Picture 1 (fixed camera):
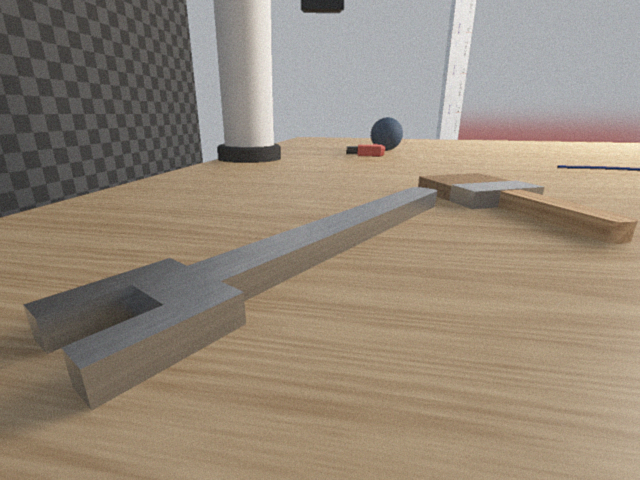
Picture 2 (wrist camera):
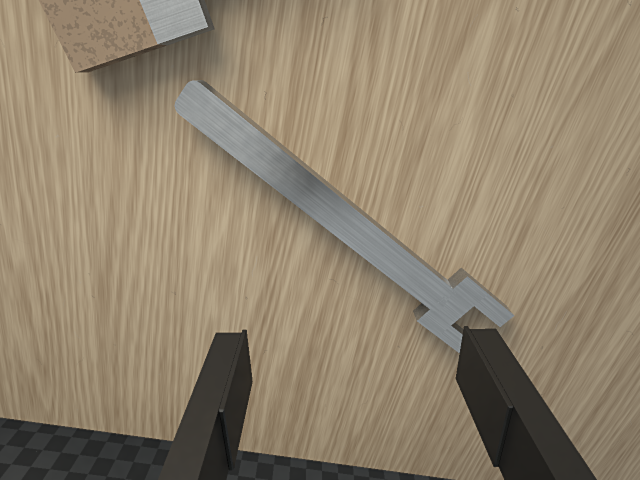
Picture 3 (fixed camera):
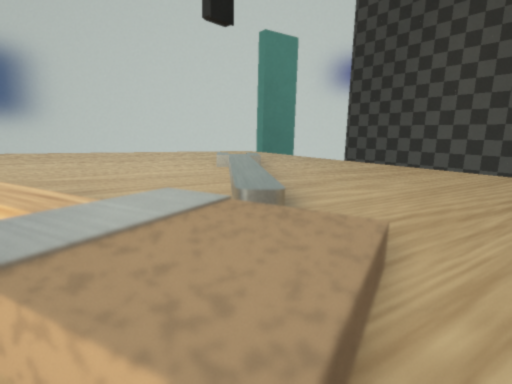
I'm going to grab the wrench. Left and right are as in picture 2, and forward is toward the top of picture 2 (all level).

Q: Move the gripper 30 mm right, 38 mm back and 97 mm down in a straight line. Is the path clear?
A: Yes.
